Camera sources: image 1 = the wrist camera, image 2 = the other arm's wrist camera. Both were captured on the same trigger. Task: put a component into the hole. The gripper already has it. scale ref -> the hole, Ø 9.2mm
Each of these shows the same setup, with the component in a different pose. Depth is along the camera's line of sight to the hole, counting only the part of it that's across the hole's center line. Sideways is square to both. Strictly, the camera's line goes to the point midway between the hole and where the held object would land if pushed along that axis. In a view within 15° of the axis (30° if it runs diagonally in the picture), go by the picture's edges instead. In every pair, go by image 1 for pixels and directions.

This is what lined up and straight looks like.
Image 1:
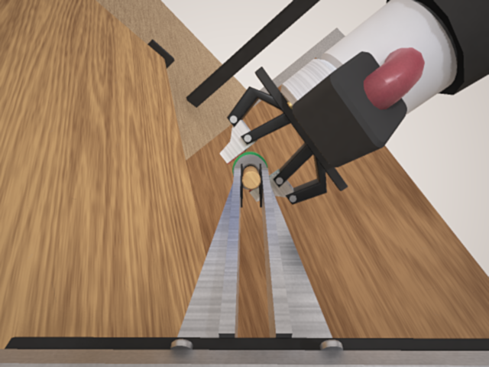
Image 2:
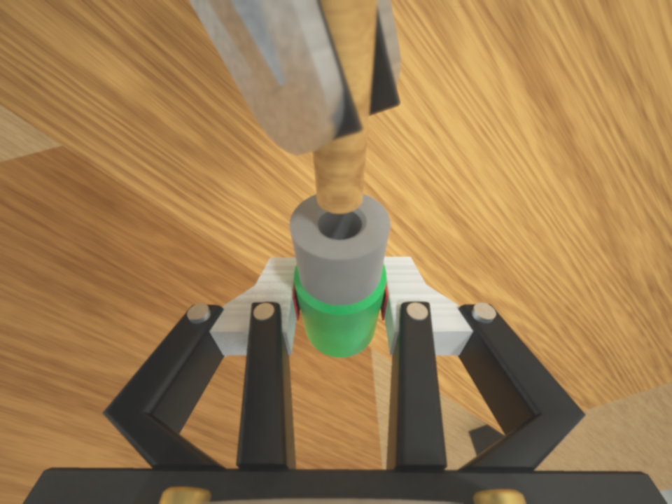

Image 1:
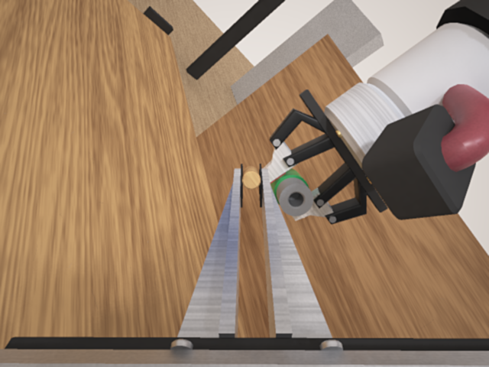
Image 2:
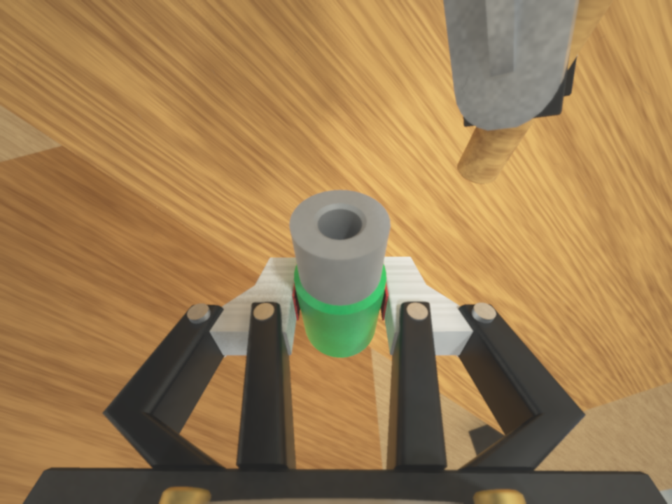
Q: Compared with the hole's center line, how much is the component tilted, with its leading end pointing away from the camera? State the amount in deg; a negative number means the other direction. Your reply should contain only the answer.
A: 5
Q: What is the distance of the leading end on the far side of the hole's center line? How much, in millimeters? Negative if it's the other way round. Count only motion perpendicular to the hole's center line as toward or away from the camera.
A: -25.8

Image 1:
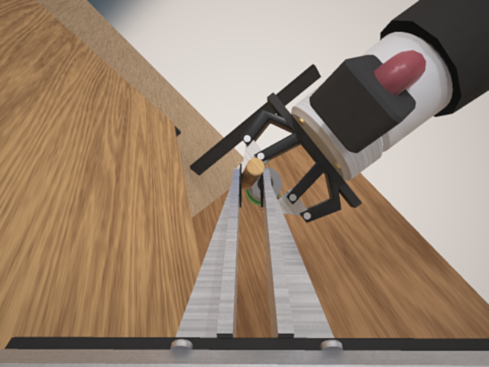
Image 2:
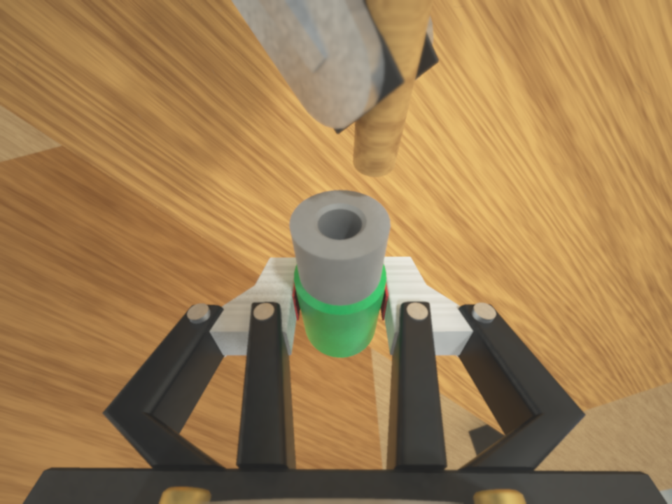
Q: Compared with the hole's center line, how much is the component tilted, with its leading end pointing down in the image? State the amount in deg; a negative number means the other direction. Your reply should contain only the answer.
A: 7
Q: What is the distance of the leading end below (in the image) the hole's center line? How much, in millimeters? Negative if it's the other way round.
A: -0.1
